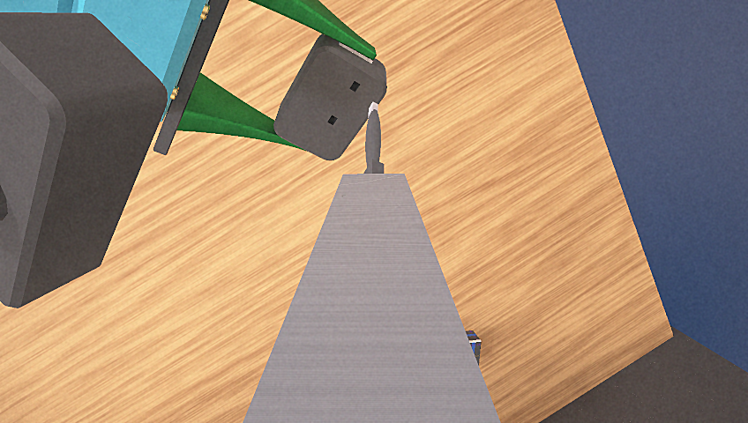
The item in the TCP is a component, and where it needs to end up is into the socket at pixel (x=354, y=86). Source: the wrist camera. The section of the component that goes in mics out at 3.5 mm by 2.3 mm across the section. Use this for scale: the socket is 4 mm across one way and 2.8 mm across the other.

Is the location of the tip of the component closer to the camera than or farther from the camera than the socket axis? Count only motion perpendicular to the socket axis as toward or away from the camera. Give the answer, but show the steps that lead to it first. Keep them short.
Tip at (373, 106), socket at (354, 86)
Gap along the axis ≈ 11.4 mm
Pushed straight in, it lands at (373, 92)
Its miss has a component of 5.4 px farther from the camera
Scale that way ≈ 2.31 px/mm
Offset = 5.4 / 2.31 = 2.3 mm
=> farther
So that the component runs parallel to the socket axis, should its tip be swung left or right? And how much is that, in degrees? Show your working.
Tip at (373, 106)
30 mm back along its center line: (373, 147)
If it were straight, that would be at (373, 150)
The difference has a component of 0.2 px left
At about 3.0 px/mm, that's 0.2 / 3.0 = 0.1 mm
Its tail end leans asin(0.1 / 30) = 0° that way
=> 0 degrees
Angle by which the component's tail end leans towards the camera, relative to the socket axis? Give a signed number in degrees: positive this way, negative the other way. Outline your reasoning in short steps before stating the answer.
If it were straight, the component would be seen about 28° from end-on
It's seen about 27° from end-on
Its tail end leans 28 - 27 = 1° closer to the camera, so its tip points farther from the camera
=> 1
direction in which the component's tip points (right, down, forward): [0.00, -0.64, 0.77]
